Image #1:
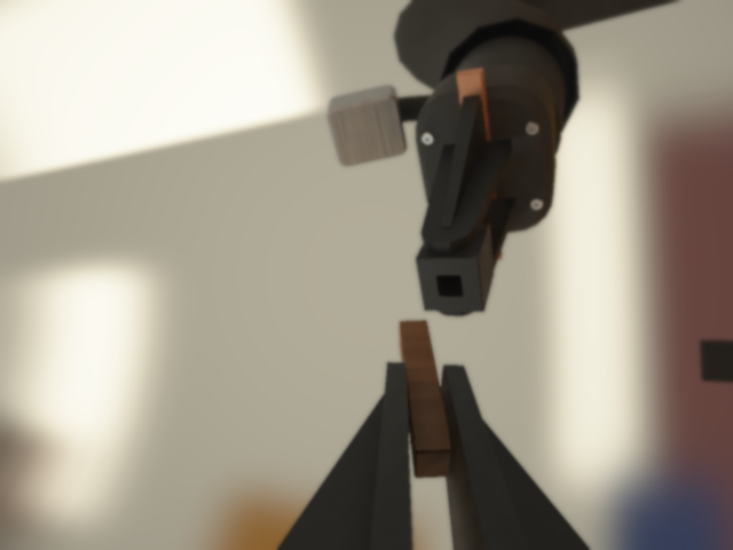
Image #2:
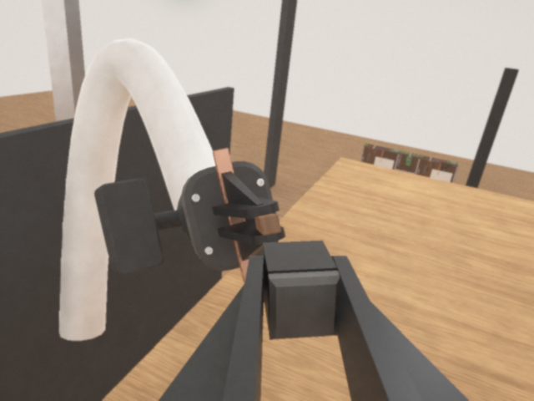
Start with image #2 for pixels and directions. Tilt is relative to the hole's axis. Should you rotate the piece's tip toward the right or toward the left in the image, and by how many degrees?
Toward the left, 5°
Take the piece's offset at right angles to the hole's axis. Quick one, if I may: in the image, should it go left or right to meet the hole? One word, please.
right
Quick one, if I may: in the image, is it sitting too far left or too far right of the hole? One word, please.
left
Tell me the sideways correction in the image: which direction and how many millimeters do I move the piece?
Right, 3.4 mm
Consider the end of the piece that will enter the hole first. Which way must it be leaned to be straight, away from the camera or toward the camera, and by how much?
Away from the camera, 19°
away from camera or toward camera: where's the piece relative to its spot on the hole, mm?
toward camera, 4.4 mm
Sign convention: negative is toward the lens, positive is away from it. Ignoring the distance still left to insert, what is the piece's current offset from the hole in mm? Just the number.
-4.4
